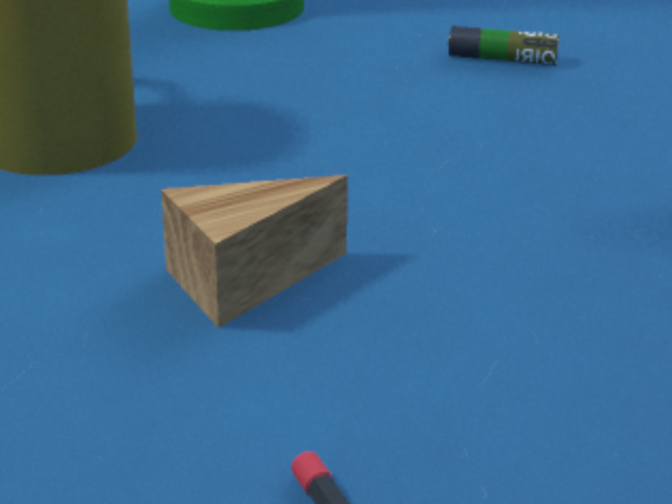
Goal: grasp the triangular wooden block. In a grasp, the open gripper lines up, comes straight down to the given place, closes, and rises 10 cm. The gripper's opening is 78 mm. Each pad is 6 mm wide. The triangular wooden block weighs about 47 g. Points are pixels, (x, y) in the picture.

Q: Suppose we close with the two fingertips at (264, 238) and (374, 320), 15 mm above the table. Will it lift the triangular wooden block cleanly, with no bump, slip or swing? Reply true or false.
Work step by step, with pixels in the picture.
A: Way in: a finger hits the triangular wooden block at (258, 190).
Answer: false
